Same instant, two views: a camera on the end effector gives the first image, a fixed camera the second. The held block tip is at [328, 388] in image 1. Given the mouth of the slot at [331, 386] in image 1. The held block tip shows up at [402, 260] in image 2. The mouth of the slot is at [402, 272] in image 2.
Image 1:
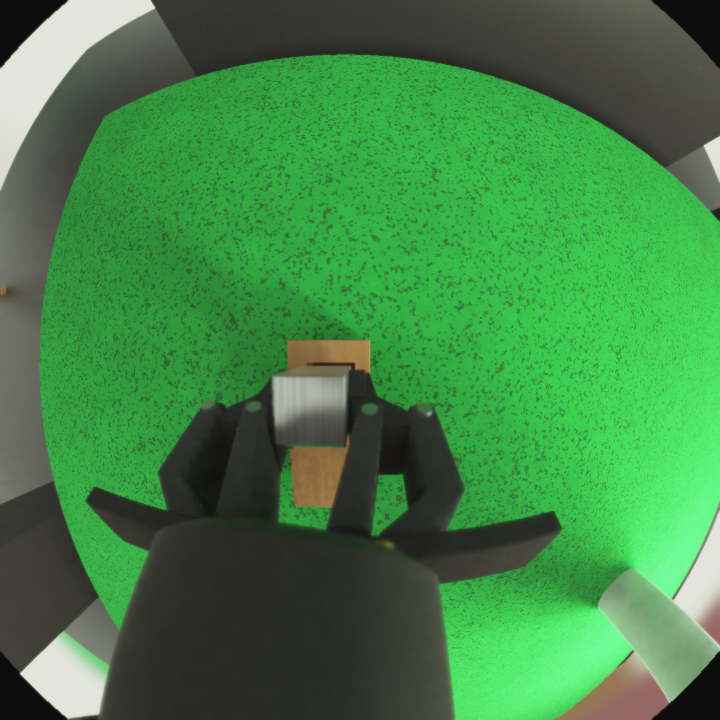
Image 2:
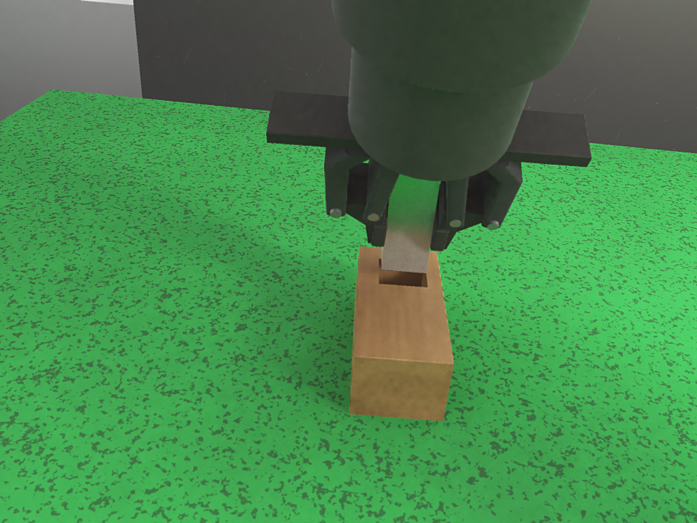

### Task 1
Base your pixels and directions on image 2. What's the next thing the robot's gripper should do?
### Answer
It's lined up and straight, so slide it straight in.
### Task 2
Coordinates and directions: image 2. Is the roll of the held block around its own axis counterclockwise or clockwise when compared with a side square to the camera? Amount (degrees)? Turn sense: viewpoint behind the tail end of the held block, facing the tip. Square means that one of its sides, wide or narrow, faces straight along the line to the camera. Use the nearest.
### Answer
5.8° counterclockwise
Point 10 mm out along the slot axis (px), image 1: [328, 389]
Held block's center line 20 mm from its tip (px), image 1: [322, 395]
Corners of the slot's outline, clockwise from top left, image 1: [306, 362], [355, 362], [355, 410], [307, 410]
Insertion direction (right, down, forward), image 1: [0.00, -0.03, 1.00]
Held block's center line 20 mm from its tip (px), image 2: [407, 222]
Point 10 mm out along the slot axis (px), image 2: [405, 253]
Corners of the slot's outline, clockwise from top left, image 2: [378, 258], [424, 261], [427, 287], [378, 283]
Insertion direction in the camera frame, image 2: [-0.07, 0.85, 0.52]
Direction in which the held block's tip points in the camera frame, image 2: [-0.07, 0.85, 0.52]
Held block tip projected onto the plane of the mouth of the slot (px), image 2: [401, 272]
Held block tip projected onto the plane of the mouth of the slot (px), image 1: [329, 386]
